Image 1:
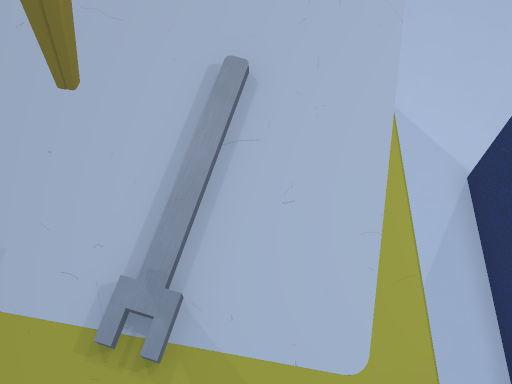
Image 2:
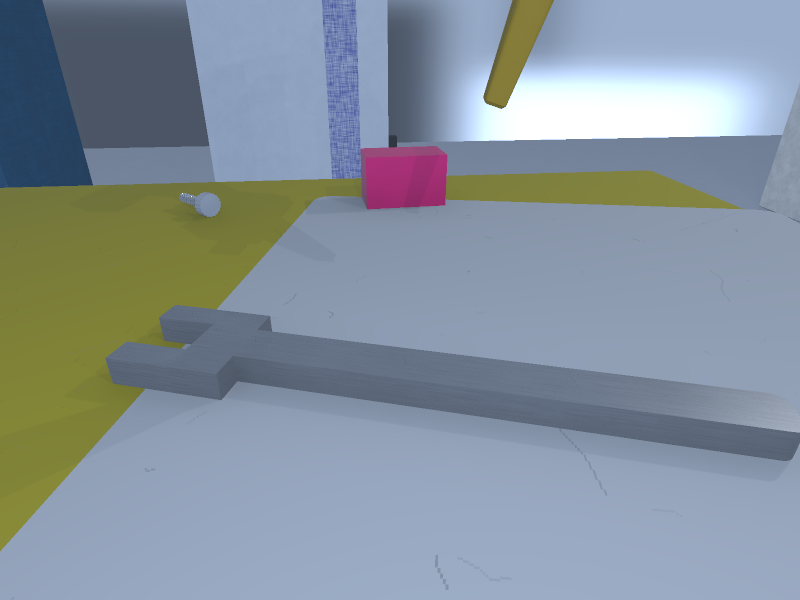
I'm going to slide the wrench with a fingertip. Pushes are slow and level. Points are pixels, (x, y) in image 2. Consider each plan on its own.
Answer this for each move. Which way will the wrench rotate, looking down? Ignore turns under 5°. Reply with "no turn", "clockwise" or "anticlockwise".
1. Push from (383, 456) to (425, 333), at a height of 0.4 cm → anticlockwise
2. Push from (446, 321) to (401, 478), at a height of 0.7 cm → clockwise
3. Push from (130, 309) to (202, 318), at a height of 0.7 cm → no turn
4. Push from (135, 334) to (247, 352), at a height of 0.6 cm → no turn
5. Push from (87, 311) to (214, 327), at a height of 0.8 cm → no turn
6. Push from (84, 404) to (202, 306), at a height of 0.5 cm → clockwise
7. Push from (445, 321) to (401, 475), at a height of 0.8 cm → clockwise
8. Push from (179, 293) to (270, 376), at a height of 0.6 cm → anticlockwise
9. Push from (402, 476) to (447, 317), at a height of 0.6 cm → anticlockwise
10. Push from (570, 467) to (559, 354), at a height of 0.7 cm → anticlockwise
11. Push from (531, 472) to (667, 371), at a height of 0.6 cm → anticlockwise
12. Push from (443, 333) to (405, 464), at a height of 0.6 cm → clockwise
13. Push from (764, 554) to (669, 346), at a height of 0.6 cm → anticlockwise
